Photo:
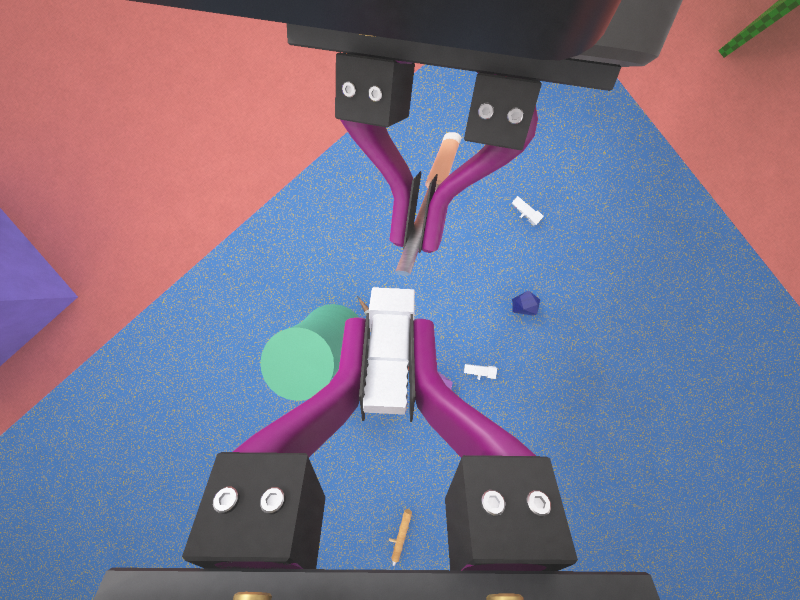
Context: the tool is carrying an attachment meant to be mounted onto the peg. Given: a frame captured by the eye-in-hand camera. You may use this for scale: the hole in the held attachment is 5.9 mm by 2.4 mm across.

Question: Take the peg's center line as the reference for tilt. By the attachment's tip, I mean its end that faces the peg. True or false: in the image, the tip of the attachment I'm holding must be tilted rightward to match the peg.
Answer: True
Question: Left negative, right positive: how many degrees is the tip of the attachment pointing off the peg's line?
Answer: -10.9°
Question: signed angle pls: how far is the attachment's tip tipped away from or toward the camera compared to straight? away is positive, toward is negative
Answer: +5.0°
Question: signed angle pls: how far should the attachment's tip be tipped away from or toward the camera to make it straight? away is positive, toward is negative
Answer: -5.0°
